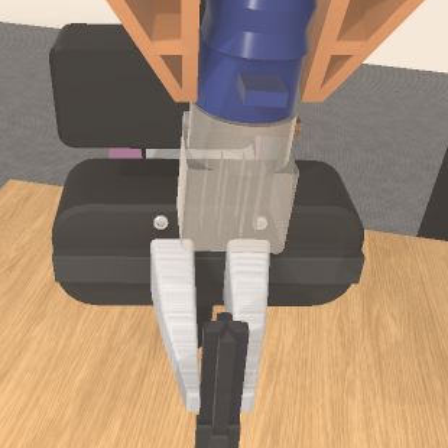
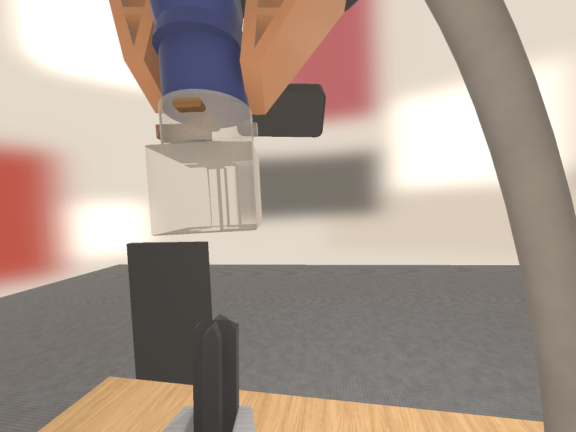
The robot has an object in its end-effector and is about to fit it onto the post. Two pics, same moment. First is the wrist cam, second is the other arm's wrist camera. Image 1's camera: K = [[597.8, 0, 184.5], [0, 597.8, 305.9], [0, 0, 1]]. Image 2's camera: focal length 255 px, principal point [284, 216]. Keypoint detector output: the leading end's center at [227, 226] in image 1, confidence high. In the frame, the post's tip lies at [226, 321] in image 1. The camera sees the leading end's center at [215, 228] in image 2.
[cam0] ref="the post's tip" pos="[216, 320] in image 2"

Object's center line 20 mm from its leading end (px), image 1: [238, 142]
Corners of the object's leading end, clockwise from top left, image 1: [176, 200], [267, 204], [284, 254], [180, 250]
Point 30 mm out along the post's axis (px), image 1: [235, 214]
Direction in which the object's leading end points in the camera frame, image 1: [-0.07, 0.79, 0.61]
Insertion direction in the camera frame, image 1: [-0.02, 0.79, 0.61]
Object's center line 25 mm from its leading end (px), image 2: [209, 127]
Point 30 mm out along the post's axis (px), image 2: [215, 208]
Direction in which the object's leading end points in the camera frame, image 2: [0.05, 1.00, 0.04]
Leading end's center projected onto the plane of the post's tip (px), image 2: [216, 326]
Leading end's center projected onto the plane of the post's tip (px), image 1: [221, 311]
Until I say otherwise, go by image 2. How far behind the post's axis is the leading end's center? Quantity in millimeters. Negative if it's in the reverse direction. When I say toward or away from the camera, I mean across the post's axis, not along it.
-4
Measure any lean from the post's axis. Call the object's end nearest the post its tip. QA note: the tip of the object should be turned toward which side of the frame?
Left
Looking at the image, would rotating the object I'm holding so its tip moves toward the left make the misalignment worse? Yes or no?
No
